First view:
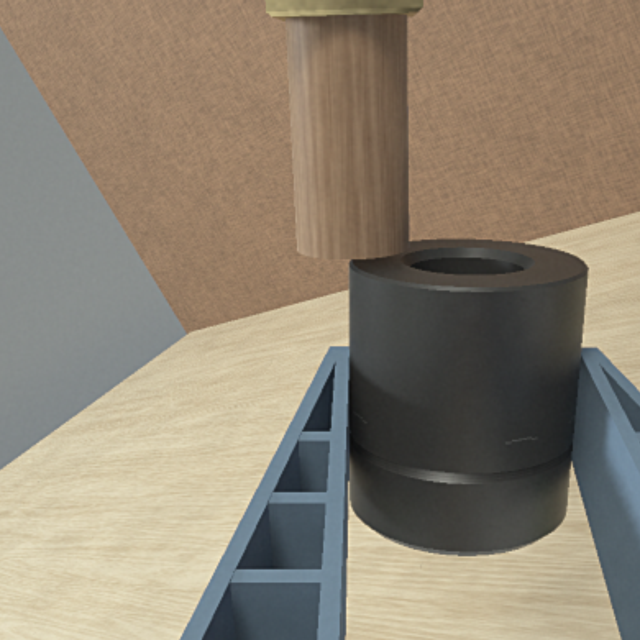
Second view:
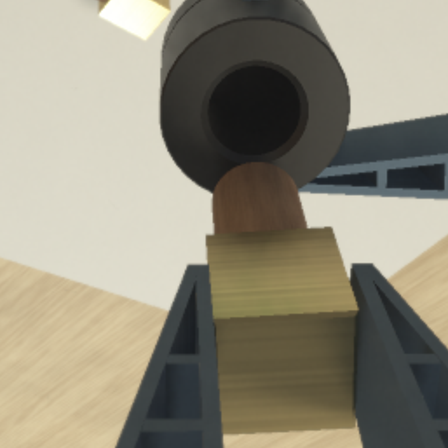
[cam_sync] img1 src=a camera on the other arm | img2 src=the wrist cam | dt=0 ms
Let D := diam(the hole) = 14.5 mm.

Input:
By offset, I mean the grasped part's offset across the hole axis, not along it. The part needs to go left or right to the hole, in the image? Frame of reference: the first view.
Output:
Right
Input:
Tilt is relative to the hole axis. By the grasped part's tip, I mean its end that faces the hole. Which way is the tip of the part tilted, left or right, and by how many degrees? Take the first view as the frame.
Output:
Right, 1.6 degrees
